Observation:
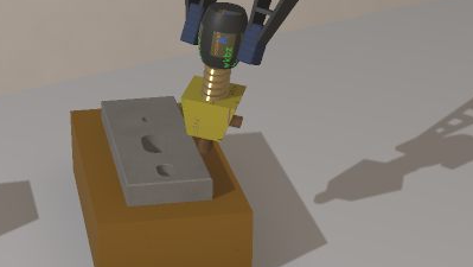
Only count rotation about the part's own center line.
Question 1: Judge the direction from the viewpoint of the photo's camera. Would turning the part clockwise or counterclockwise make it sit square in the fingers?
clockwise
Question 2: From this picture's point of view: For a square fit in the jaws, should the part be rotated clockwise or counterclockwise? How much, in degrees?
19° clockwise
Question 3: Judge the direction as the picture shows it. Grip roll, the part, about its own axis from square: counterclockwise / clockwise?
counterclockwise
